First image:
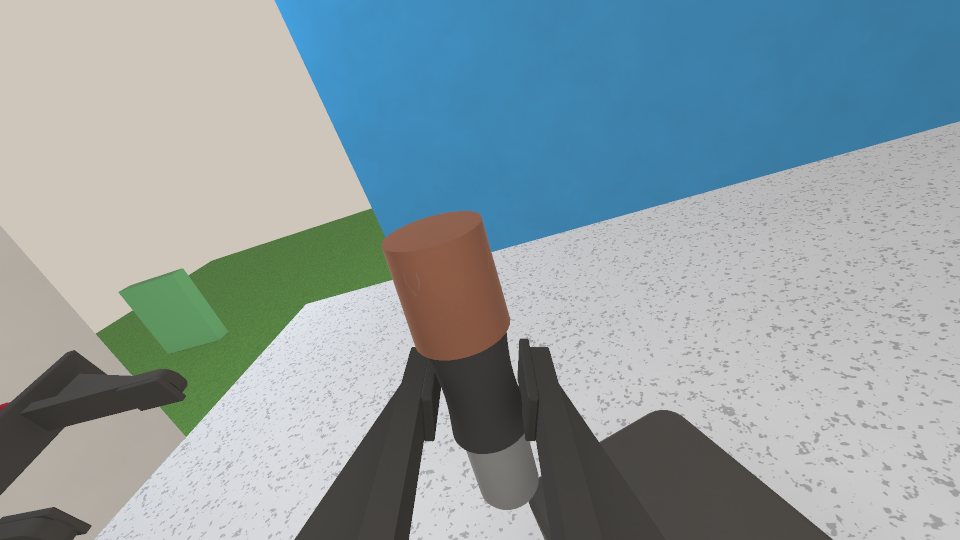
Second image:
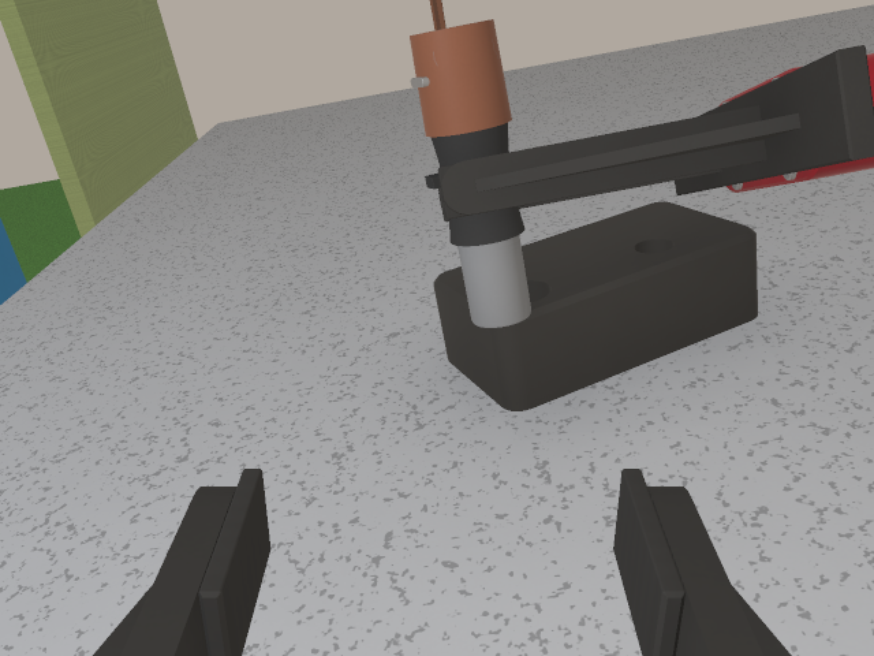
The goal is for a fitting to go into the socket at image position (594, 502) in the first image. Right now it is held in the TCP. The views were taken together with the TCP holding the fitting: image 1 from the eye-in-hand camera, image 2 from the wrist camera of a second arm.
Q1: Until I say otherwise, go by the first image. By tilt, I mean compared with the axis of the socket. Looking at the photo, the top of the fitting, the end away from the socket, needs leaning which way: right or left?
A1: left
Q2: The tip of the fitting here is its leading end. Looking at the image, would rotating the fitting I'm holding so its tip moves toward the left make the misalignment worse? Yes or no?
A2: Yes
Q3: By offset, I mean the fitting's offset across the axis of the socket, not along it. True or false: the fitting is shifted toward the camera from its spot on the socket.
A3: False
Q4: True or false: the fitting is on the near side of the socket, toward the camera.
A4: False
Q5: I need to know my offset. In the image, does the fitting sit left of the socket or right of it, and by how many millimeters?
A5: Left of it, 18.8 mm
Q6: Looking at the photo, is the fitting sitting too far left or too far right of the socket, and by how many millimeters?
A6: Too far left, 18.8 mm
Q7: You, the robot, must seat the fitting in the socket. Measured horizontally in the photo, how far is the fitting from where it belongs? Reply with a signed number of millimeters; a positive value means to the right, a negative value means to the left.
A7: -18.8 mm
